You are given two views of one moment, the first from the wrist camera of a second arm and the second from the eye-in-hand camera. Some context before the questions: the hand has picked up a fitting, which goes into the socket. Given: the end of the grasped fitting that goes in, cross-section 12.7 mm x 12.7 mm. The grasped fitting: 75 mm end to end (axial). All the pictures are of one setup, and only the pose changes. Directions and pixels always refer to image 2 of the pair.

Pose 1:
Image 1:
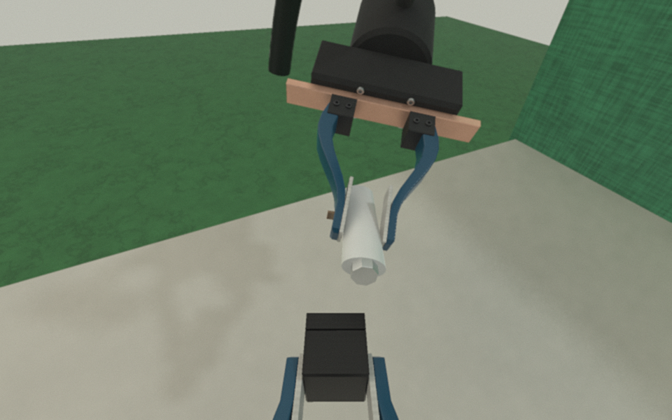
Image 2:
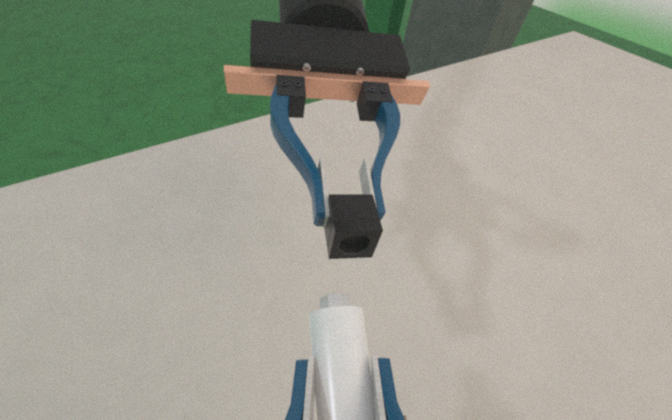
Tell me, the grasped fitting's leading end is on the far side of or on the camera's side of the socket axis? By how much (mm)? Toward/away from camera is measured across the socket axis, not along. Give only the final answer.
camera's side, 4 mm
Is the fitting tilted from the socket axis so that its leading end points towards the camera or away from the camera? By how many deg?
towards, 4°
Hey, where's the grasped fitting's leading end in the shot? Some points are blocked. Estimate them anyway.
[334, 298]
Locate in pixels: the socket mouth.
[354, 245]
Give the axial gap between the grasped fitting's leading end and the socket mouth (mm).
27 mm

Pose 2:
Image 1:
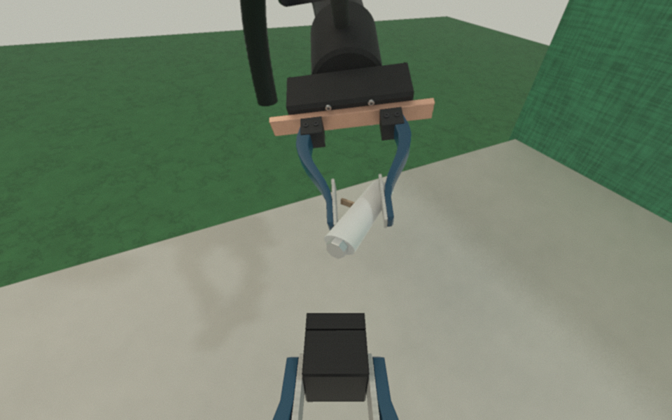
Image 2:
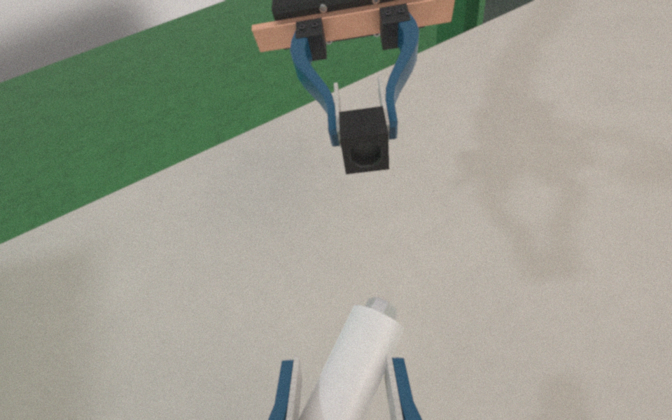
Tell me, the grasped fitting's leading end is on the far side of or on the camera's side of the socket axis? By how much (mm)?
far side, 25 mm
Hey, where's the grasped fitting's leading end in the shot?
[383, 306]
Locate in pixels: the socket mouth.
[365, 155]
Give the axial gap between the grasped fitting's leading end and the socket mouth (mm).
68 mm

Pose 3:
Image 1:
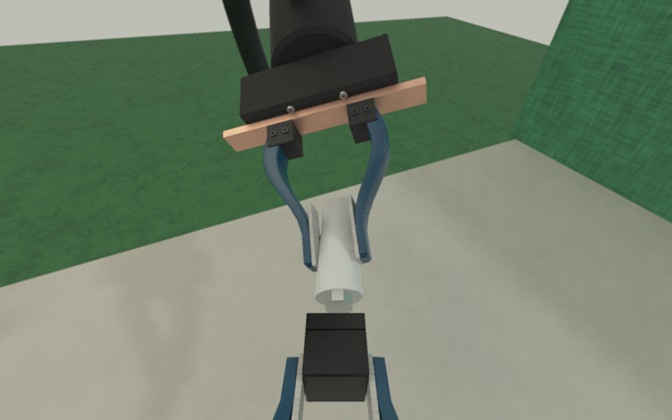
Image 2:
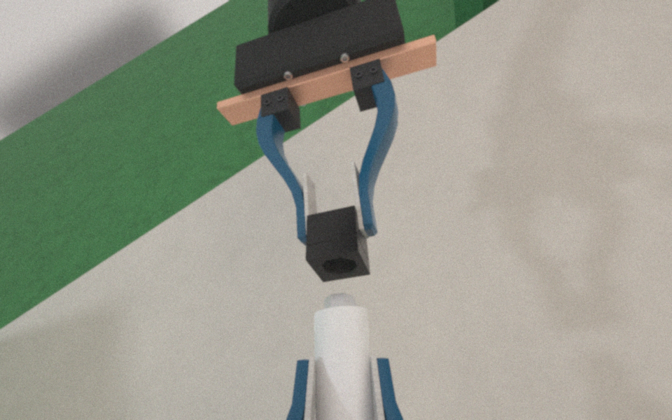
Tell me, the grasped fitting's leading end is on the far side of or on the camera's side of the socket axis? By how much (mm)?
far side, 5 mm
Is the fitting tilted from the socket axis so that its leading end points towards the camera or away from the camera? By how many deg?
0°
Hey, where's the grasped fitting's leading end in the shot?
[340, 299]
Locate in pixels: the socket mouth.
[339, 267]
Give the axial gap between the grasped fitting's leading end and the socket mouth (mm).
13 mm

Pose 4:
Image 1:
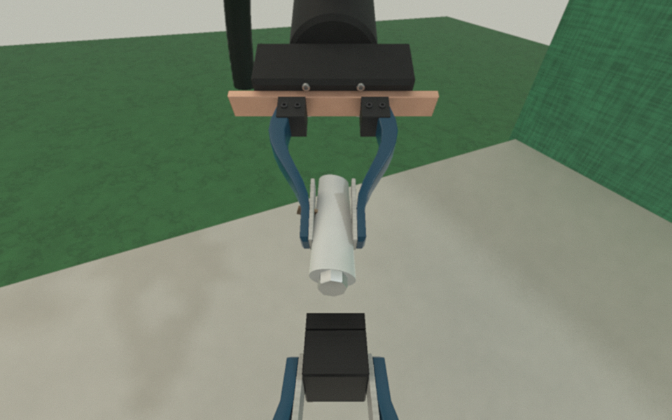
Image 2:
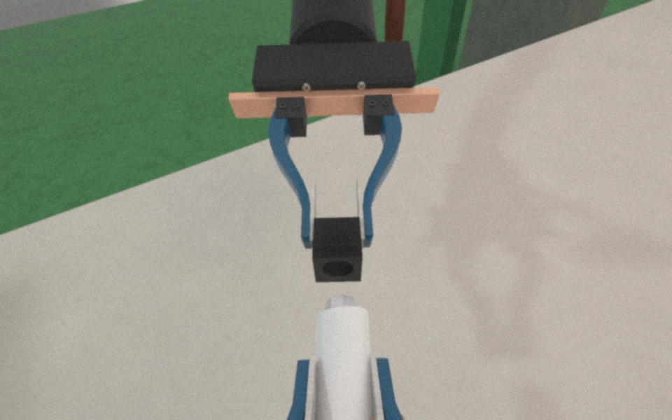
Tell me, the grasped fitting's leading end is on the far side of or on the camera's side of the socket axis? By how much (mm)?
camera's side, 3 mm
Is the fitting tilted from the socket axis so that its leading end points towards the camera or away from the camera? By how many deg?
away, 4°
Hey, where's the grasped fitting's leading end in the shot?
[341, 302]
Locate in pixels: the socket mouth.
[337, 270]
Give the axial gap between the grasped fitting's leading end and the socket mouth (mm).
18 mm

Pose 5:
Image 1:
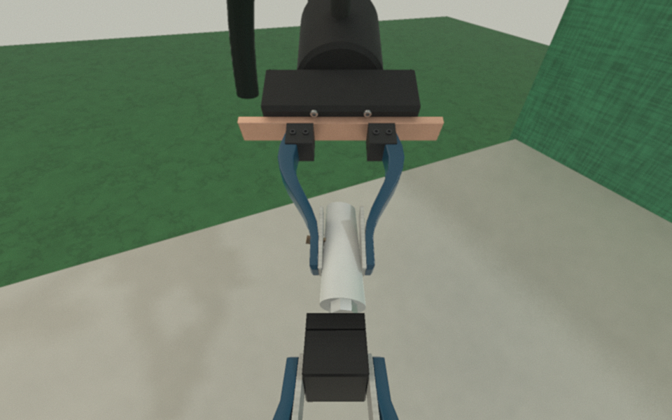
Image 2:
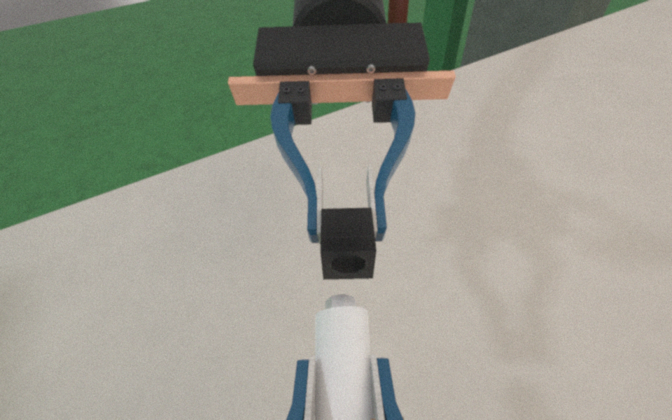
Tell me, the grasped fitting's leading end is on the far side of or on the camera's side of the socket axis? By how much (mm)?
far side, 10 mm
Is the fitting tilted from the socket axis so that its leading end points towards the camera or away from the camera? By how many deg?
away, 2°
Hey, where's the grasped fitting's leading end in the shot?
[341, 301]
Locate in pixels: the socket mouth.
[348, 266]
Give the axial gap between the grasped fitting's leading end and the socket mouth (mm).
11 mm
